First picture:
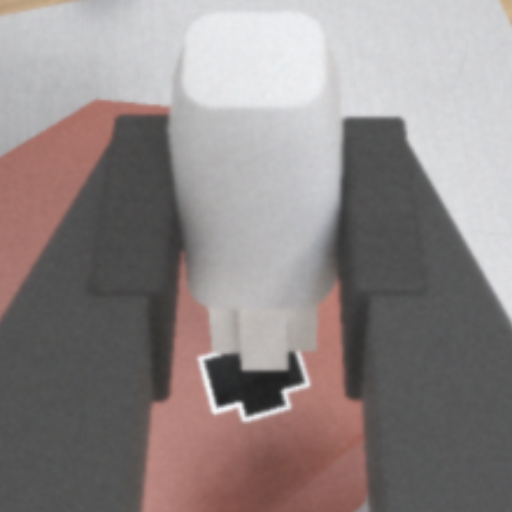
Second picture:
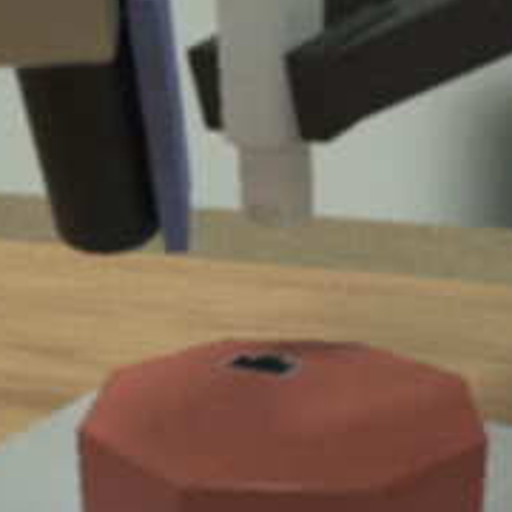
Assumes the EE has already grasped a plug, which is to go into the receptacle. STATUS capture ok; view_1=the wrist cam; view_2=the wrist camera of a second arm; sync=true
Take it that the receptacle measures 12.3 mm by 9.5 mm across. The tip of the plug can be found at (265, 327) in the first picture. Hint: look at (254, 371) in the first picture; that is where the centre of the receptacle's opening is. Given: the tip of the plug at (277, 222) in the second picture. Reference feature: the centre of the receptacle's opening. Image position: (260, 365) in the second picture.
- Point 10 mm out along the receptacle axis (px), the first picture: (254, 339)
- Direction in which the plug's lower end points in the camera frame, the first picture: [-0.04, 0.68, 0.74]
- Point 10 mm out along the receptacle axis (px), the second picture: (260, 313)
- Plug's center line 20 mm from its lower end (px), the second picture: (273, 110)
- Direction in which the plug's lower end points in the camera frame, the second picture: [0.03, 0.90, 0.43]
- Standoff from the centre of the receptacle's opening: 25.9 mm
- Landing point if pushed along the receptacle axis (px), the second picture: (276, 356)
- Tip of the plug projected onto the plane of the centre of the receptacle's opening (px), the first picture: (263, 414)
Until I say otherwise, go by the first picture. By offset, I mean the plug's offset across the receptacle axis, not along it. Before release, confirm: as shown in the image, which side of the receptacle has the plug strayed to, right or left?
Right
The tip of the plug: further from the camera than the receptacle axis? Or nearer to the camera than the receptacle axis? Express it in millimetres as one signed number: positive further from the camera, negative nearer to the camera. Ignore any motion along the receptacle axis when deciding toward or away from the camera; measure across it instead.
-5.9
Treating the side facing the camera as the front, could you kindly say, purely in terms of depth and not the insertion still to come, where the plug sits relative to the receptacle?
In front of it
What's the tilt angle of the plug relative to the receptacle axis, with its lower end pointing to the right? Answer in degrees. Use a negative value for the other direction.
2
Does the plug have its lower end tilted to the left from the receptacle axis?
No
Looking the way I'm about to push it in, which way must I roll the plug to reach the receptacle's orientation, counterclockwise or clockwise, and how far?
Counterclockwise, 16°.
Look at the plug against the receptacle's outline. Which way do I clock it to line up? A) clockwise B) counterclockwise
B
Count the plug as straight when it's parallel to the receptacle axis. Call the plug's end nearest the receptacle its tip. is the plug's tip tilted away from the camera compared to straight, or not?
no
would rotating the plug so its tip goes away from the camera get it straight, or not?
yes
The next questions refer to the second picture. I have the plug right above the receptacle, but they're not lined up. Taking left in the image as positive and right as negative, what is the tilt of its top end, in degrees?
2°
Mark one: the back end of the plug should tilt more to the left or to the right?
right
